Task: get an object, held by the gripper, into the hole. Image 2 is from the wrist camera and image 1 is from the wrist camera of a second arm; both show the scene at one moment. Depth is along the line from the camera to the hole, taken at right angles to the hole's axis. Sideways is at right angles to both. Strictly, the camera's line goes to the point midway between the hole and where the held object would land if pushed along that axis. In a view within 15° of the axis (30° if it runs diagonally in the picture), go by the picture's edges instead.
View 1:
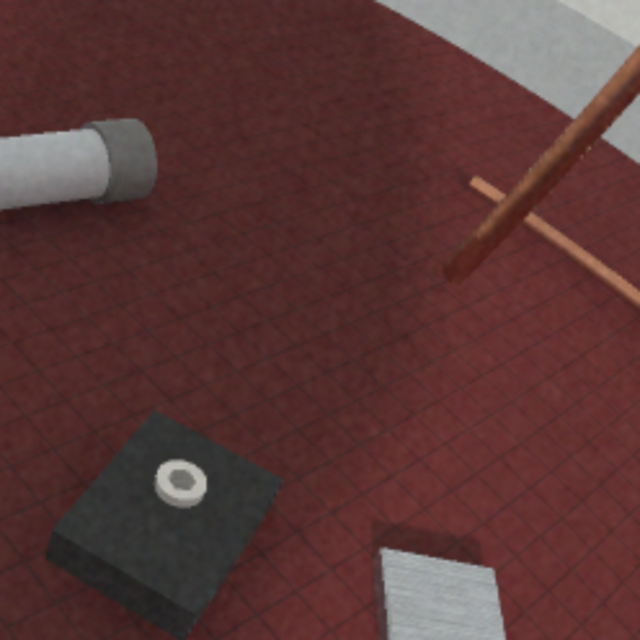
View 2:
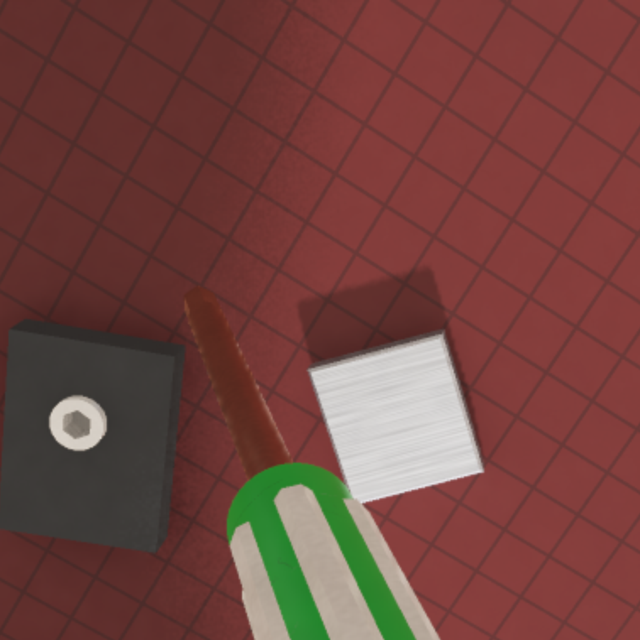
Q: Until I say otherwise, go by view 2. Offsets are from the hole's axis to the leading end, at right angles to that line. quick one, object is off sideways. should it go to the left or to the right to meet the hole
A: to the left

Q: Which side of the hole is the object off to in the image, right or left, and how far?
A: Right, 32.5 mm

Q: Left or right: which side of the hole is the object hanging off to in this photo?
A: right

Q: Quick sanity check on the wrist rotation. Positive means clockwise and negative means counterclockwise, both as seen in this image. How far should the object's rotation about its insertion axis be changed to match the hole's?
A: 10°

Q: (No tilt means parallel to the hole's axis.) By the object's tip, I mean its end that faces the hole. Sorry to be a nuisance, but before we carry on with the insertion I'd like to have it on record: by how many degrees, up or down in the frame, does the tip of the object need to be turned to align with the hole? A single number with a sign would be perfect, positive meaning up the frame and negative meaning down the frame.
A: -3°

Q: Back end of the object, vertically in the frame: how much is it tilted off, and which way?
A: 3°, down

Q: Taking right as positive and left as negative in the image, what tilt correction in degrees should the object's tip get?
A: 18°

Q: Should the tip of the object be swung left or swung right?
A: It should be swung right.

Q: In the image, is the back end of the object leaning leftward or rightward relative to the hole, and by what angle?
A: Rightward, 18°

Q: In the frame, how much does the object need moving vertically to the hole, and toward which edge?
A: 29.9 mm, toward the bottom edge

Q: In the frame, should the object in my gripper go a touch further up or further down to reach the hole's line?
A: down
